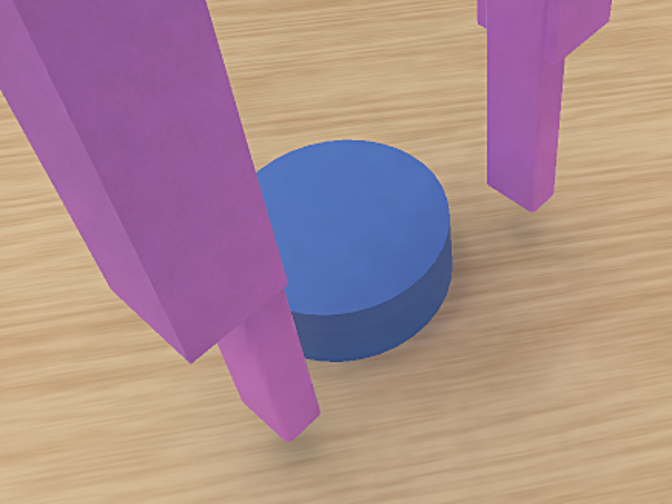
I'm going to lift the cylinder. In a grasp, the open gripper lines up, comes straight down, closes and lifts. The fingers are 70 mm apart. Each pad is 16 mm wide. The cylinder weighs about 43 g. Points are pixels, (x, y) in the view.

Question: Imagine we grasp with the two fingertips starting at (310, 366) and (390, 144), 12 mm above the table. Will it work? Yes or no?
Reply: Yes
